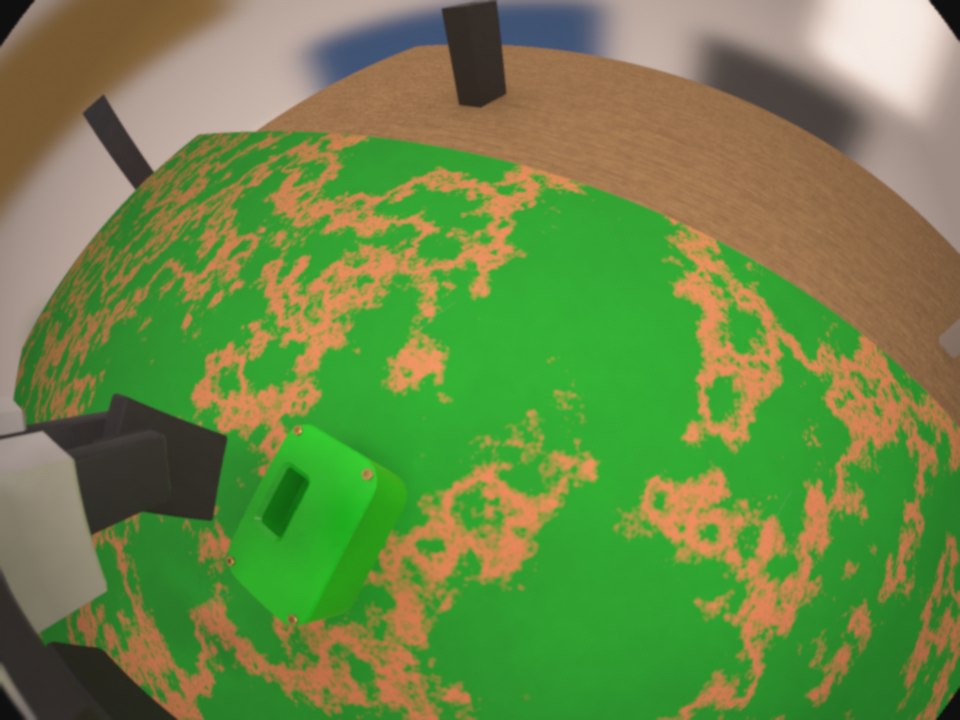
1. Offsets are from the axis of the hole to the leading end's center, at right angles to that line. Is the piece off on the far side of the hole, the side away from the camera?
No
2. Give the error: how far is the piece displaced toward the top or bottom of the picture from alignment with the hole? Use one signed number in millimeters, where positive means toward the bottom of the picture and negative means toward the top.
-1.4 mm
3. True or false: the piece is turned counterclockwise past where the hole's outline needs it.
True
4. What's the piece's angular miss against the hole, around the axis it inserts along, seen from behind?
18 degrees counterclockwise
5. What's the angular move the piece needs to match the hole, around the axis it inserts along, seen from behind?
18 degrees clockwise
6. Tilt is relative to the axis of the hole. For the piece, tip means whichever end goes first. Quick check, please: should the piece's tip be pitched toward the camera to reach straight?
No
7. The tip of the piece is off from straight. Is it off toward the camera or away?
toward
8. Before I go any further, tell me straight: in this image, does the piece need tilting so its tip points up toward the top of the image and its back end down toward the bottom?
No
